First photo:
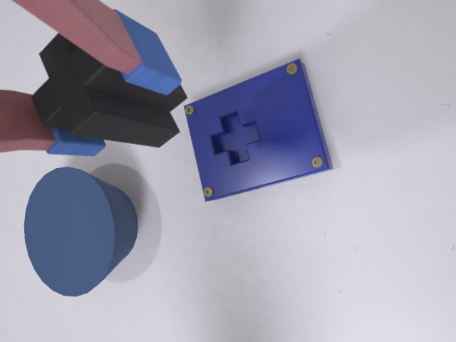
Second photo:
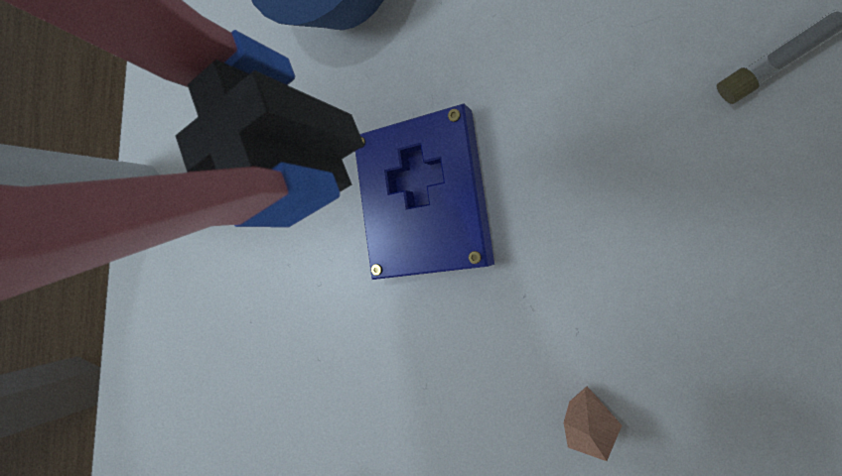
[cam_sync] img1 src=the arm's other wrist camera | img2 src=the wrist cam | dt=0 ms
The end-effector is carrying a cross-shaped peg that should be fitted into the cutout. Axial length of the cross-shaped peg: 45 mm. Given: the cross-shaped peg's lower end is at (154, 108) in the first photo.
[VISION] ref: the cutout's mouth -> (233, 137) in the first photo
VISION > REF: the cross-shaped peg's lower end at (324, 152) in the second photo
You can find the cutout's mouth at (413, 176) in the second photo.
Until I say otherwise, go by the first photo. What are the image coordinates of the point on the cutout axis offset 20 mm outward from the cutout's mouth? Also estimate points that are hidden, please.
(219, 134)
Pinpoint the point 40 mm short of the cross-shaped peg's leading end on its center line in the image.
(77, 85)
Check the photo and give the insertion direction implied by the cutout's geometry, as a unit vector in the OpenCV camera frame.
[0.43, 0.01, 0.90]
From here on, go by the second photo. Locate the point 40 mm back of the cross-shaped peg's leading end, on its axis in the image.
(232, 128)
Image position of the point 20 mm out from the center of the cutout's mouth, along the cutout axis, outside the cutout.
(396, 171)
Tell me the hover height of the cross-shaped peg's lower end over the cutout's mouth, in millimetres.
83.3 mm
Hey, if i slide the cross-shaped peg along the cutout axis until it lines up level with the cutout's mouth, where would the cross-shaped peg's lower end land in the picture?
(420, 178)
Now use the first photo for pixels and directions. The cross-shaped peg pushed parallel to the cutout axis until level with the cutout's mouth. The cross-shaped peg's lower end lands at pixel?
(235, 131)
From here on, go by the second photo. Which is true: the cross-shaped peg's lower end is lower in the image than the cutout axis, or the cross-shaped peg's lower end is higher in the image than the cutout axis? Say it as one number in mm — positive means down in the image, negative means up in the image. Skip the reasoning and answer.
0.3
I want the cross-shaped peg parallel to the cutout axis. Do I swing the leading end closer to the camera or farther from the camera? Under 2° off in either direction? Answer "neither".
neither
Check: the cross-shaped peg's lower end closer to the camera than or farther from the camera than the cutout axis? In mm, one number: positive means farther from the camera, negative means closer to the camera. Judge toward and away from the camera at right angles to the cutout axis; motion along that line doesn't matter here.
-4.2
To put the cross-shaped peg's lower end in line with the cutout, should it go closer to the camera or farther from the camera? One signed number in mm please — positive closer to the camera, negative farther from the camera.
-4.2
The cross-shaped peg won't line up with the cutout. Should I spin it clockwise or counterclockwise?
Spin it 16° clockwise.
